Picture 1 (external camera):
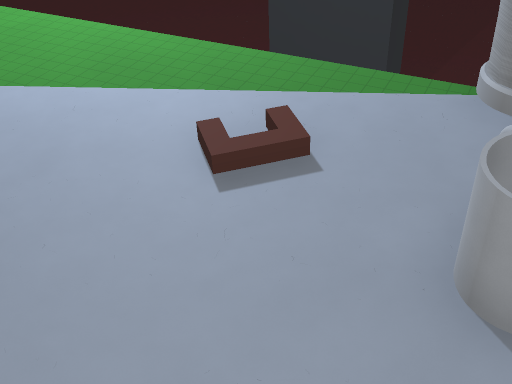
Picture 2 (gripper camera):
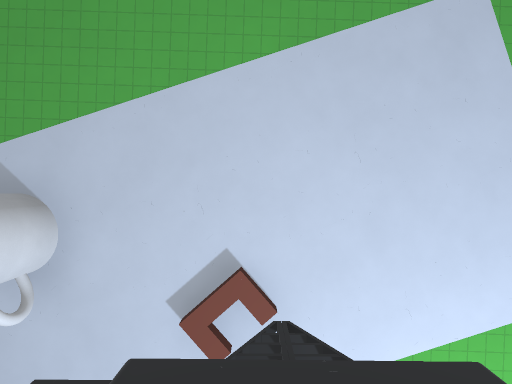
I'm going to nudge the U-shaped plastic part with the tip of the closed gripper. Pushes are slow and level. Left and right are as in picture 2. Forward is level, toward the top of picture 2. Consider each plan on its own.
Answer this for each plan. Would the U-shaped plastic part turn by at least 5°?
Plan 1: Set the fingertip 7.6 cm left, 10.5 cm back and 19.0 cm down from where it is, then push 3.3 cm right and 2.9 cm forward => Yes.
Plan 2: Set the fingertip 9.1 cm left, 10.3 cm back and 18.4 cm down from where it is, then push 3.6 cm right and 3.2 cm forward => No.
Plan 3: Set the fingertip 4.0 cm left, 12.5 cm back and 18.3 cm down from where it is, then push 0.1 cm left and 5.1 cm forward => Yes.
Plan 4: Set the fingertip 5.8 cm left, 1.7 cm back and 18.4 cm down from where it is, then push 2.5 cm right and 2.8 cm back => Yes.
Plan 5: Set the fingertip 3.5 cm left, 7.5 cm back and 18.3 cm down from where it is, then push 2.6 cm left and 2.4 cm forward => Yes.
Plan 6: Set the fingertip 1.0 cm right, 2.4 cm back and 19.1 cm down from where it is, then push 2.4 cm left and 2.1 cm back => No.
